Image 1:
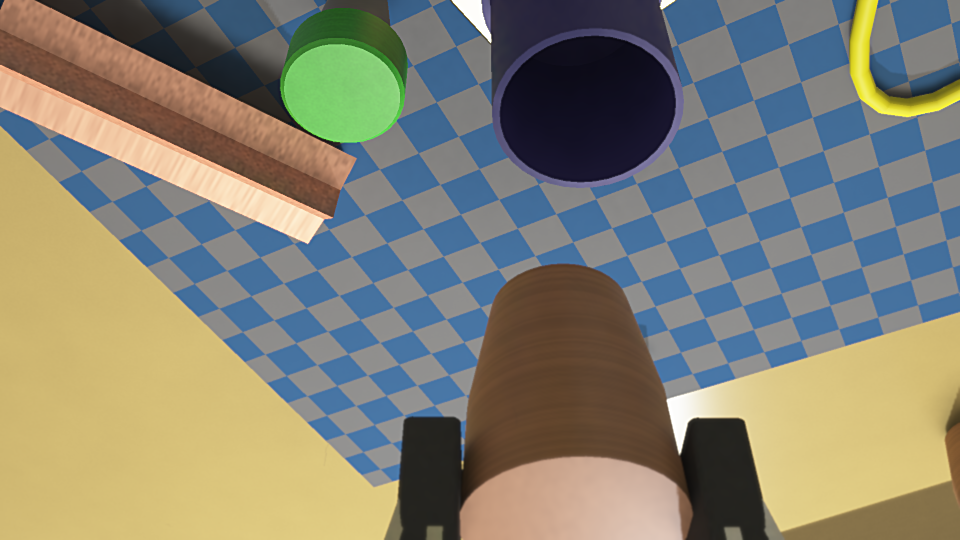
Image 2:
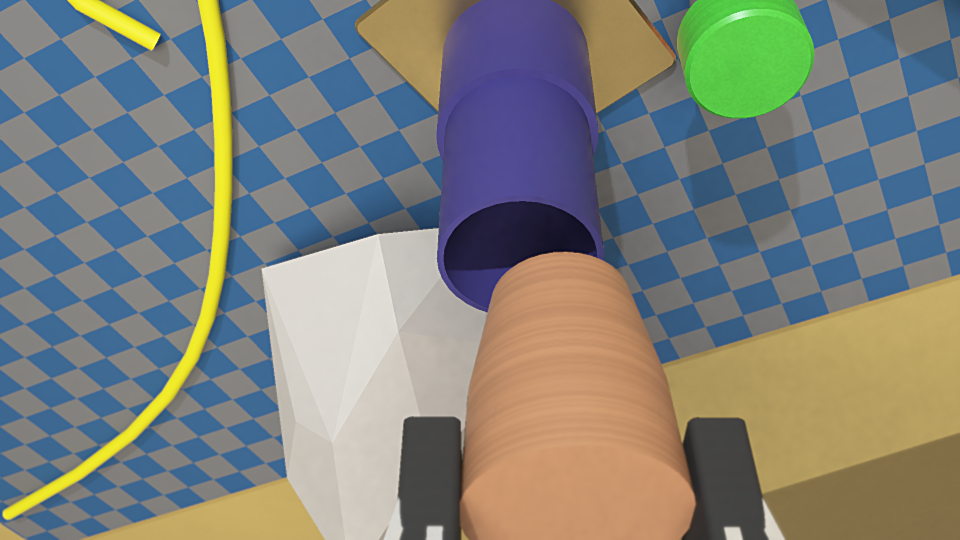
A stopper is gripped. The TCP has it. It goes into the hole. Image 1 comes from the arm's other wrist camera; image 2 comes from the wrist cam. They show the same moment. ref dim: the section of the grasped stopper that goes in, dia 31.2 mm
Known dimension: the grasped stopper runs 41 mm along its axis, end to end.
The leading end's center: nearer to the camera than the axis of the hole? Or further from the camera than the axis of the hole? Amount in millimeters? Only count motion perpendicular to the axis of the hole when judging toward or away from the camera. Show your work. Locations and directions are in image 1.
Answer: Image 1: leading end at (559, 313), hole at (587, 113)
Image 2: leading end at (560, 302), hole at (520, 260)
Let g be the gap along the axis, d the offset away from image 1's camera, and s the offset to the right in image 1
s ≈ -8.6 mm
In image 1 it looks 32.9 mm out along the axis: 0.58 g + 0.82 d + 0.03 s = 32.9
In image 2 it looks 7.5 mm out along the axis: 0.69 g - 0.72 d + 0.07 s = 7.5
Solving: g = 31.0 mm, d = 18.5 mm
Answer: Further, 18.5 mm
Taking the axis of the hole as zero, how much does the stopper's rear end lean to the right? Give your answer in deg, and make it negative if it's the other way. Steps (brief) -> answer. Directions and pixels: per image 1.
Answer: Leading end at (559, 313)
30 mm back along its center line: (570, 457)
If it were straight, that would be at (571, 457)
The difference has a component of 1.3 px to the left
At about 6.67 px/mm, that's 1.3 / 6.67 = 0.2 mm
Its rear end leans asin(0.2 / 30) = 0° that way
Answer: 0
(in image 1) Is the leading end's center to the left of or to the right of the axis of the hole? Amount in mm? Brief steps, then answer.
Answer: Leading end at (559, 313), hole at (587, 113)
Gap along the axis ≈ 31.3 mm
Pushed straight in, it lands at (550, 197)
Its miss has a component of 45.9 px to the left
Scale that way ≈ 5.33 px/mm
Offset = 45.9 / 5.33 = 8.6 mm
Answer: Left, 8.6 mm
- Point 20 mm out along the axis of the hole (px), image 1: (596, 182)
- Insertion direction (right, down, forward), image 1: [0.00, -0.69, 0.72]
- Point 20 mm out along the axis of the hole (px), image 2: (521, 331)
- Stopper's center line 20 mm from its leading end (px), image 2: (567, 395)
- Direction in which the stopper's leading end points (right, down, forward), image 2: [0.01, -0.69, 0.72]
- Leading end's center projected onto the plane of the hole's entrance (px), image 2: (552, 186)
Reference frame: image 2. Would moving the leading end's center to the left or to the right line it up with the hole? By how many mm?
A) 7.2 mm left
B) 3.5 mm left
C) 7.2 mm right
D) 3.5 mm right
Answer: A
